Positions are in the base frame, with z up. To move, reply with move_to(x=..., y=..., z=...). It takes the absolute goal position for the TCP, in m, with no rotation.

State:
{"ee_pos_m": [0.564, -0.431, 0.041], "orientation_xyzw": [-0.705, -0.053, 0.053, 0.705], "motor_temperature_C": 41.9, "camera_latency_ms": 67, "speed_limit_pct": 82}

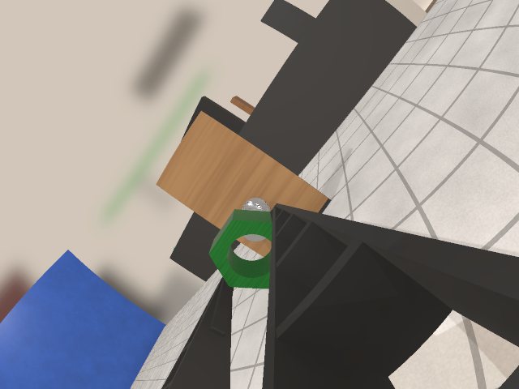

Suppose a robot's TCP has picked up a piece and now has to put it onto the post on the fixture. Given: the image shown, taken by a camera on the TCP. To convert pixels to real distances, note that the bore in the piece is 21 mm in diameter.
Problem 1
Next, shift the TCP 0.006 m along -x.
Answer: move_to(x=0.558, y=-0.431, z=0.041)
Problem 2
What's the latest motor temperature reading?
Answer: 41.9 C
